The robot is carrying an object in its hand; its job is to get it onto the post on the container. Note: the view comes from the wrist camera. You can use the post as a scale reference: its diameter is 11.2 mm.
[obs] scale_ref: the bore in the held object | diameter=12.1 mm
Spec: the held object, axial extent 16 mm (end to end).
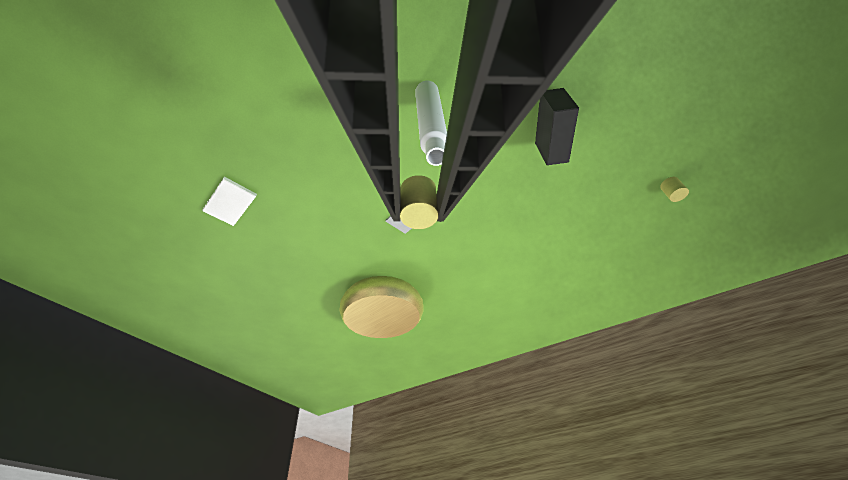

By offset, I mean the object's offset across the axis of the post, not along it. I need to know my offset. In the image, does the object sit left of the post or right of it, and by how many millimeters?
Left of it, 10 mm
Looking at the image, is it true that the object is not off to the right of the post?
Yes
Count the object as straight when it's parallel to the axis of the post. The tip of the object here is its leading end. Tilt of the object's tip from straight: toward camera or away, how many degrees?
Toward, 5°
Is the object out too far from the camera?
No
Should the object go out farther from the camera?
Yes
